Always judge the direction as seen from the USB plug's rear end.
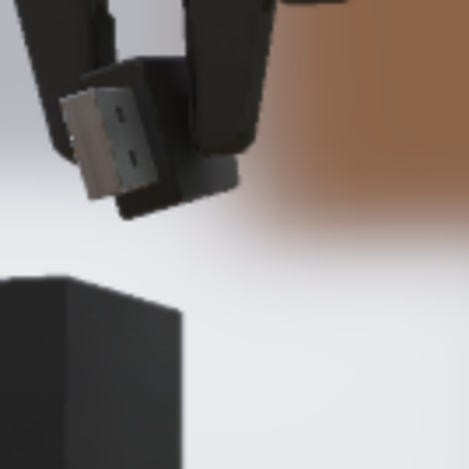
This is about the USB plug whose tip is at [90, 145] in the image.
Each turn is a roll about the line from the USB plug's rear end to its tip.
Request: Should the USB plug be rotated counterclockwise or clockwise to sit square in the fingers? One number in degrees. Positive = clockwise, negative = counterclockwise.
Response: -12
